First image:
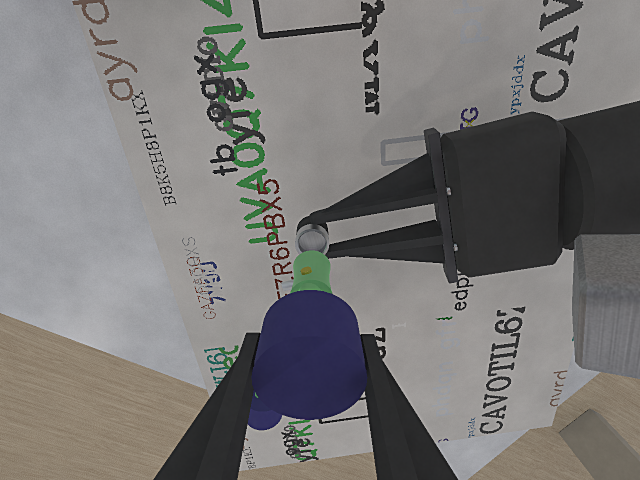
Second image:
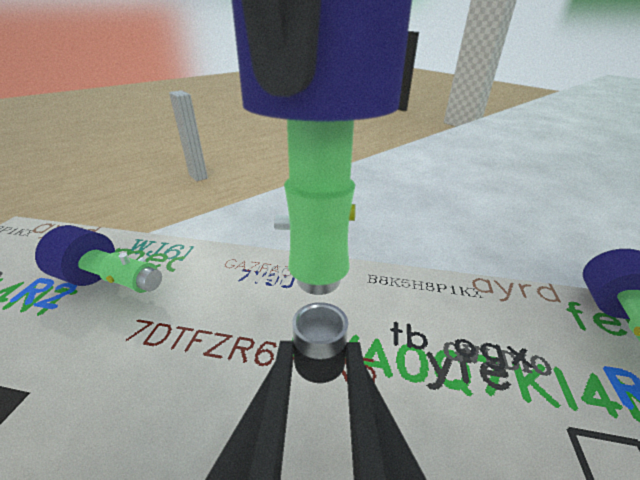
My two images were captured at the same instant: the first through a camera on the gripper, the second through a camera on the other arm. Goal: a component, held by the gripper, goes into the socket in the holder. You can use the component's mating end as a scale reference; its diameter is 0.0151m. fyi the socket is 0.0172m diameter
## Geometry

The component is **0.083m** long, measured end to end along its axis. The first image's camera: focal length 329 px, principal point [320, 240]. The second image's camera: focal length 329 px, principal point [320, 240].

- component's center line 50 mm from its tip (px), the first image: [310, 318]
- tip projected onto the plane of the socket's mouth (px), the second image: [318, 321]
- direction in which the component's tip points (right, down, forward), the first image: [-0.01, -0.43, 0.90]
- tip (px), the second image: [318, 281]
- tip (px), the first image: [311, 261]
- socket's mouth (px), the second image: [320, 321]
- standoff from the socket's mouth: 20 mm
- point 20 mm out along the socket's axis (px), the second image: [320, 280]

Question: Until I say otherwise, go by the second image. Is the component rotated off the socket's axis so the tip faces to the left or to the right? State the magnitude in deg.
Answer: 0.0°
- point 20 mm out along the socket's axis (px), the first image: [311, 260]
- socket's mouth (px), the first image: [312, 244]
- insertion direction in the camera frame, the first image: [-0.01, -0.43, 0.90]
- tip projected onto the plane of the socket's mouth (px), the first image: [312, 245]

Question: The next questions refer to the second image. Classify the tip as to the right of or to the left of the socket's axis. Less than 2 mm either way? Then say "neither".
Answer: neither
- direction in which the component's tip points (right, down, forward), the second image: [-0.01, 0.85, 0.53]
